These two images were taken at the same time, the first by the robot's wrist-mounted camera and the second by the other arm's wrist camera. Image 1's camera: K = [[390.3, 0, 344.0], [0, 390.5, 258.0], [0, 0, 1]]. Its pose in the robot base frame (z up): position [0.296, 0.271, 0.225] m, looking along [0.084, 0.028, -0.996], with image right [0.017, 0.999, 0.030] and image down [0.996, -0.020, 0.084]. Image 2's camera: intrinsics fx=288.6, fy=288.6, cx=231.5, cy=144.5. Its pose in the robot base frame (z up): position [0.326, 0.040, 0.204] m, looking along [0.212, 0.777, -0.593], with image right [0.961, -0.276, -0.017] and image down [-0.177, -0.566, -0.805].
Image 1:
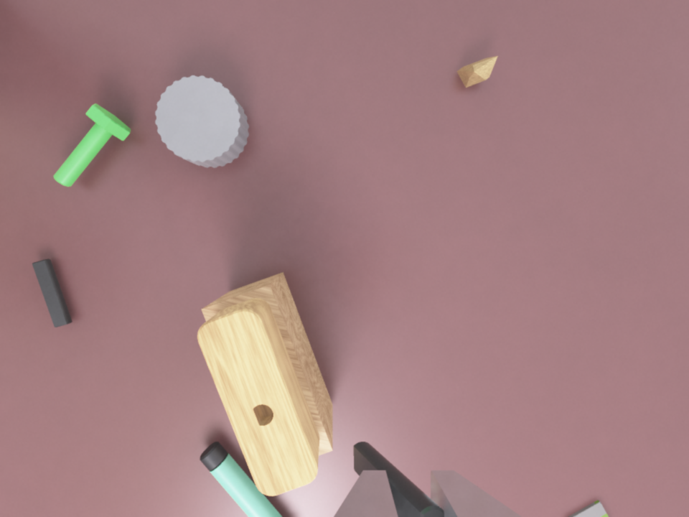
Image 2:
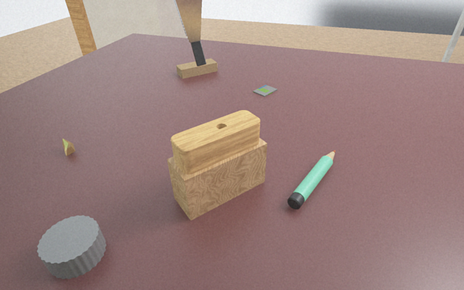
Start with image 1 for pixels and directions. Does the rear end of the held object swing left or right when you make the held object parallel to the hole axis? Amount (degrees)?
18° left

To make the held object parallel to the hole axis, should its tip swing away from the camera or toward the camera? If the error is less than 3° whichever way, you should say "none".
toward

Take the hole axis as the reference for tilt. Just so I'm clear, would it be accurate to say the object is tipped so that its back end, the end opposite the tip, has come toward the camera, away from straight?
Yes

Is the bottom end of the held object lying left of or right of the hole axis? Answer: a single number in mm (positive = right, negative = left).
36

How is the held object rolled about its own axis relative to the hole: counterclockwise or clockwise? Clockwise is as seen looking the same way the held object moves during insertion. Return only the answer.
clockwise

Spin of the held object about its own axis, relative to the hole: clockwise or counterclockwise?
clockwise

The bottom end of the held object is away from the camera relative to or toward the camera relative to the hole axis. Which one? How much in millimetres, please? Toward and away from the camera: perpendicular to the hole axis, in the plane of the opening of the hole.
12 mm toward
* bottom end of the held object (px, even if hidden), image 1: (360, 455)
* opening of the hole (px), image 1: (262, 415)
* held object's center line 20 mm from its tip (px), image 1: (392, 487)
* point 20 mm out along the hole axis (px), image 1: (252, 442)
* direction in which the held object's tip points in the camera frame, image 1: [-0.36, 0.06, 0.93]
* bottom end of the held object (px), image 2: (201, 65)
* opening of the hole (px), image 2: (221, 126)
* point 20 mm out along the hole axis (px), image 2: (220, 105)
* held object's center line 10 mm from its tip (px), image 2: (198, 53)
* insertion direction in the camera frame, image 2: [0.02, 0.81, 0.59]
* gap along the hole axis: 41 mm
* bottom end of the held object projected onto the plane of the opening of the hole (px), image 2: (205, 107)
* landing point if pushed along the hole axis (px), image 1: (353, 396)

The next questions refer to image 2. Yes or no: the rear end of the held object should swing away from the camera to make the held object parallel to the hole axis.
no

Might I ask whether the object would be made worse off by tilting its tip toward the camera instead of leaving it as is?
Yes
